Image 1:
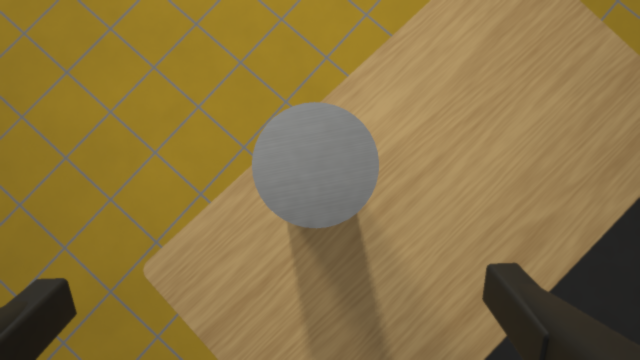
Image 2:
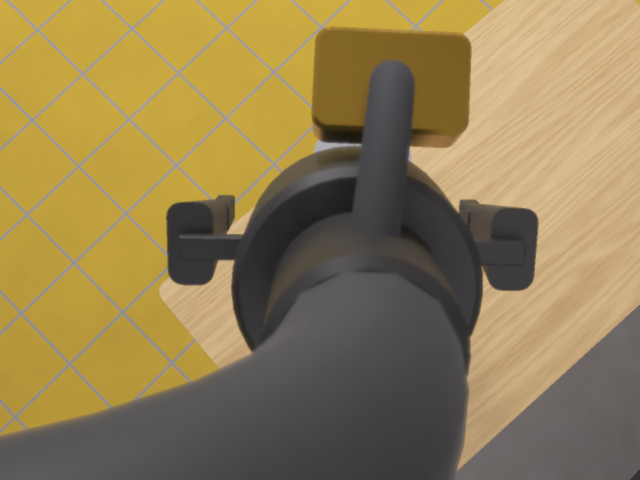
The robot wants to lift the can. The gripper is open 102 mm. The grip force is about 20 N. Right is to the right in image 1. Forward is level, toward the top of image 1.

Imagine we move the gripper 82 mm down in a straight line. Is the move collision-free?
Yes
